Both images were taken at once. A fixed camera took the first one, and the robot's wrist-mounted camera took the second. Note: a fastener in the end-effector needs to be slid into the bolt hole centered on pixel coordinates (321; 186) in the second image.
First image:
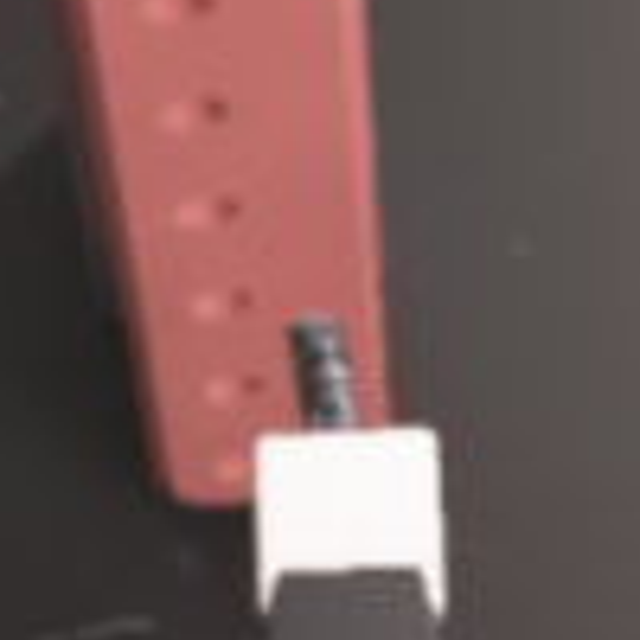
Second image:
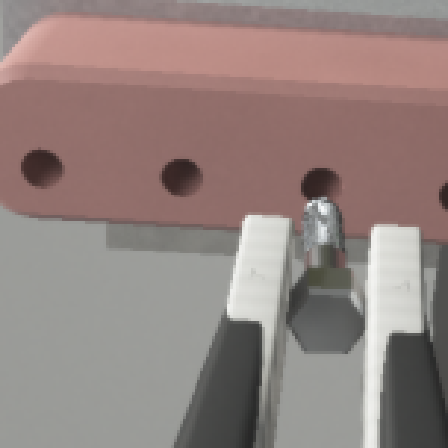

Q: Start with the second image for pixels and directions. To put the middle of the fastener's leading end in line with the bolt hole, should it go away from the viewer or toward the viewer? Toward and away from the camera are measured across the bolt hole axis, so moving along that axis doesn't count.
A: away
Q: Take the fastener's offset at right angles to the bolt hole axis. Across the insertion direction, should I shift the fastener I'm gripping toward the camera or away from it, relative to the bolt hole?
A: I should shift it away from the camera.
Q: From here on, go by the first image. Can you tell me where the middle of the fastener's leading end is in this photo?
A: (312, 326)
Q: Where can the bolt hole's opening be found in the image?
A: (192, 113)
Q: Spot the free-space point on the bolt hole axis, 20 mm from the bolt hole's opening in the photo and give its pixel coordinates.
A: (227, 319)
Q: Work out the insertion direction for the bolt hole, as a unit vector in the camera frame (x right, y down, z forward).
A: [-0.17, -0.91, 0.38]
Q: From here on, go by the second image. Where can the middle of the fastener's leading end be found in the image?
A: (322, 216)
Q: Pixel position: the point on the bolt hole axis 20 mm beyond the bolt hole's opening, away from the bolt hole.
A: (318, 259)
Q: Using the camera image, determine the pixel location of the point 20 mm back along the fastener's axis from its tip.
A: (327, 307)
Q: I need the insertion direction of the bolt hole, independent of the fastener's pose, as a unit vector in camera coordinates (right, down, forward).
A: [0.00, -0.34, 0.94]
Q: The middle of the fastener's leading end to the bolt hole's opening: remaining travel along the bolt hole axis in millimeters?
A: 21.8 mm
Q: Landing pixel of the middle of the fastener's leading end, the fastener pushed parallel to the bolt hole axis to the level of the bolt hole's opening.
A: (325, 141)
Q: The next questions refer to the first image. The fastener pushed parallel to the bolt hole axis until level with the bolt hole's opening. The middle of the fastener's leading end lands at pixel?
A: (272, 101)
